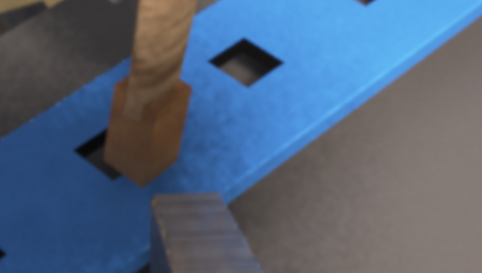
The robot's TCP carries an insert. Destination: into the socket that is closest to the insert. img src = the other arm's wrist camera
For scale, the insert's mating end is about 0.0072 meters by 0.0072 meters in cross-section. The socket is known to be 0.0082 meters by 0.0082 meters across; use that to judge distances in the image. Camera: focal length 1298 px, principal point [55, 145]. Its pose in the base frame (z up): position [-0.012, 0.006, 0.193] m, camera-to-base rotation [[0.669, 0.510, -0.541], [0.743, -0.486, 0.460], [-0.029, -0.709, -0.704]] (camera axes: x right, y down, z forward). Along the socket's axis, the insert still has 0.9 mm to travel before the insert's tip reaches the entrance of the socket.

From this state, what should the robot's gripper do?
Tilt the insert's top 6° to the left, pivoting on its lower end. Turn it 5° clockwise, as seen from its top. Shift the insert 3.6 mm to the left and 3.0 mm away from the viewer. Then slide it straight in.
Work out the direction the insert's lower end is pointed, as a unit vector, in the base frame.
[-0.09, -0.06, -0.99]
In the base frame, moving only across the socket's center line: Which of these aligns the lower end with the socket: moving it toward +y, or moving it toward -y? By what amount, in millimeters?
-y, 0.4 mm
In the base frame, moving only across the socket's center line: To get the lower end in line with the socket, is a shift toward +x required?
no
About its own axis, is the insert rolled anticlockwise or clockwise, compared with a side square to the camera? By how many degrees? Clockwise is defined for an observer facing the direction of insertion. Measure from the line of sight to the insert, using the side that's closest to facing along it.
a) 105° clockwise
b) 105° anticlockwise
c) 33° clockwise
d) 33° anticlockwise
c
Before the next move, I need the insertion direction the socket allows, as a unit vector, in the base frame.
[0.00, 0.00, -1.00]
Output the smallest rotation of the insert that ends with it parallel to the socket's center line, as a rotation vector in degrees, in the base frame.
[3, -5, 0]
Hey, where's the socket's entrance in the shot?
[114, 151]
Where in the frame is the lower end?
[139, 162]
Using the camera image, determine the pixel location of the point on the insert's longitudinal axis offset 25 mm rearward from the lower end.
[164, 25]
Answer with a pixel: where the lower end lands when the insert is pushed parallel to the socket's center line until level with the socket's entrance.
[139, 166]
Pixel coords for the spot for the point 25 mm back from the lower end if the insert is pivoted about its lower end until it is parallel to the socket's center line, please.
[143, 20]
